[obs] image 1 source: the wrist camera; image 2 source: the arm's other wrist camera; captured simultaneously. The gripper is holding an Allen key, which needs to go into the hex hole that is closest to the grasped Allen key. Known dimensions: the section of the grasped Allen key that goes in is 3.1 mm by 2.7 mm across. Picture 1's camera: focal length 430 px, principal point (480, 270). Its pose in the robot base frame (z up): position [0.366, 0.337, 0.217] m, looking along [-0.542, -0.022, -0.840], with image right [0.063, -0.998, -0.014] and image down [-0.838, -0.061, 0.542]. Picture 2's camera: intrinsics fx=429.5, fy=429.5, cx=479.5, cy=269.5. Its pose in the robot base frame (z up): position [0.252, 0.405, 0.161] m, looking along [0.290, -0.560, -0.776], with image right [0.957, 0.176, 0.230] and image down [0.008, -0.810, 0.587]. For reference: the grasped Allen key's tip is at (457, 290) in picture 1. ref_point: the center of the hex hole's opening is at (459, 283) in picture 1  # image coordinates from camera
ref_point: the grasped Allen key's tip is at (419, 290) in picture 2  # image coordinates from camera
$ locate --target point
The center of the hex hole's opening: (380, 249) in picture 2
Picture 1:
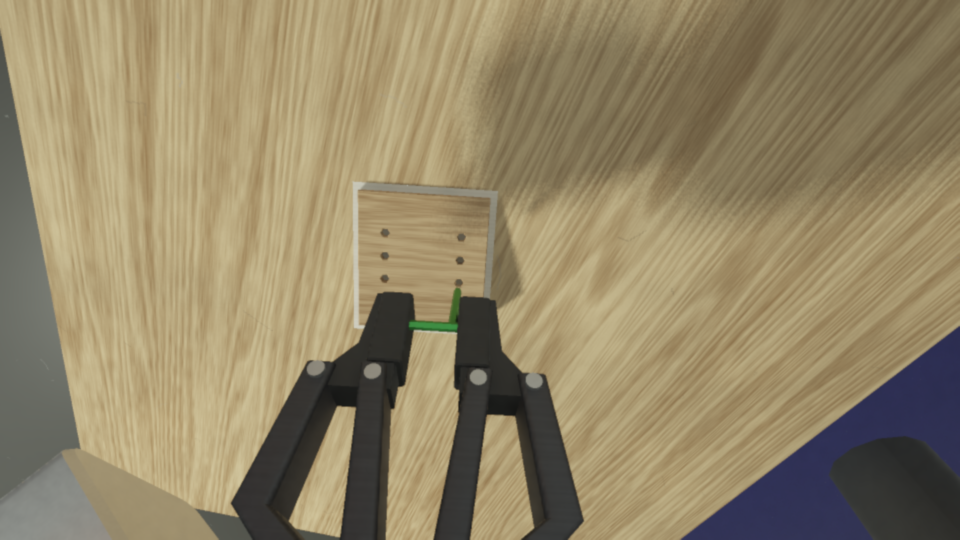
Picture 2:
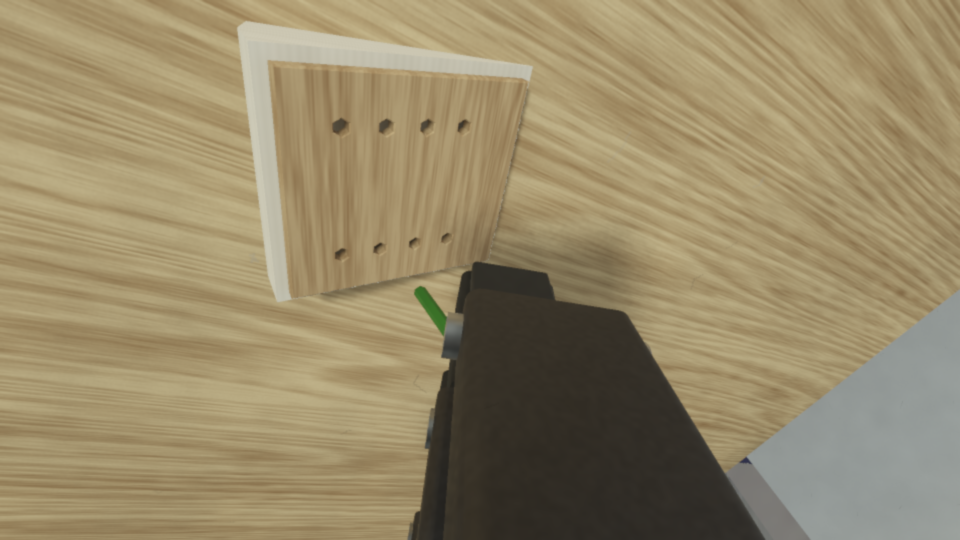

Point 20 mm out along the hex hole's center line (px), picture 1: (456, 297)
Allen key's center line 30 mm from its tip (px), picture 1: (453, 318)
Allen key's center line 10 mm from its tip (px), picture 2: (438, 316)
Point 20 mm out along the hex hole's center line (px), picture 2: (411, 294)
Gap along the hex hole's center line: 19.0 mm
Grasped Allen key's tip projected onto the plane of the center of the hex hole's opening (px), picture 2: (389, 248)
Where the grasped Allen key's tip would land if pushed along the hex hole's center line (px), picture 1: (459, 277)
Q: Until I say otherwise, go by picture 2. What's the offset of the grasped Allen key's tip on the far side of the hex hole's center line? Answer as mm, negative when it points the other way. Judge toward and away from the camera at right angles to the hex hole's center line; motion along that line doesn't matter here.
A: 1.4
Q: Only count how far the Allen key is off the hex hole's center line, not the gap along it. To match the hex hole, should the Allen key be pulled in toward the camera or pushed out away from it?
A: Pulled in
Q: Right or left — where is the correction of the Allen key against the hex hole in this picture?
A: Left
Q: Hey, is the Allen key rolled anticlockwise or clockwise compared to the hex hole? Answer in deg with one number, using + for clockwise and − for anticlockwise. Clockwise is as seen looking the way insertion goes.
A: 0
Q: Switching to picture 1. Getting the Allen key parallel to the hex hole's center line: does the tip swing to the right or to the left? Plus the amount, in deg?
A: 0°
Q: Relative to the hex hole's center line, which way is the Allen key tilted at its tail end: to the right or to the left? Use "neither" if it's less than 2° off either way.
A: neither
